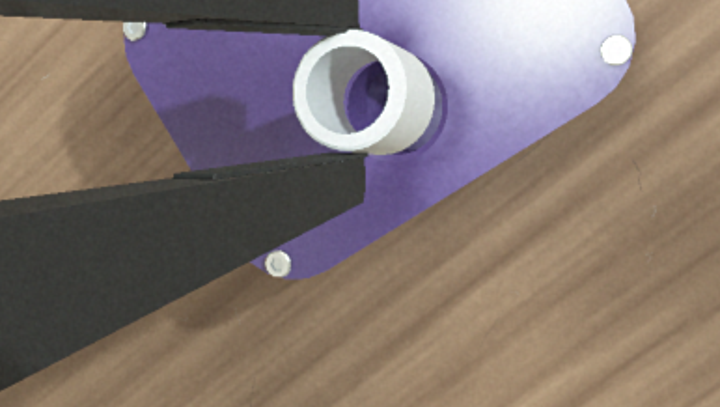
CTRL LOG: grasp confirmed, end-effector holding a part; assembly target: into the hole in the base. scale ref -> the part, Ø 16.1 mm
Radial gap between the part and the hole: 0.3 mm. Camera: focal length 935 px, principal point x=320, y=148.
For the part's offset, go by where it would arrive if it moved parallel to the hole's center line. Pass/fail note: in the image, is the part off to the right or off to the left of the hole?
Off to the right
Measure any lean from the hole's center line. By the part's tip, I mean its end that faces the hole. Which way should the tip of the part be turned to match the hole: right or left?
Left
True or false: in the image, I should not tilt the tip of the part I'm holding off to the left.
False
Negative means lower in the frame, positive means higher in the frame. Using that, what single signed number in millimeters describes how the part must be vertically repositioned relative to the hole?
-2 mm
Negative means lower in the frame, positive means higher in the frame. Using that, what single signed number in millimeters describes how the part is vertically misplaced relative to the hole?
+2 mm
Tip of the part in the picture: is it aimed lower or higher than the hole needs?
lower
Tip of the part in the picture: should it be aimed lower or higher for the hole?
higher
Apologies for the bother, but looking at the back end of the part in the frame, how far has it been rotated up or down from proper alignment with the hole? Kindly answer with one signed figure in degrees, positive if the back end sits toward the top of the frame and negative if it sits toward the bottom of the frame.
+6.5°
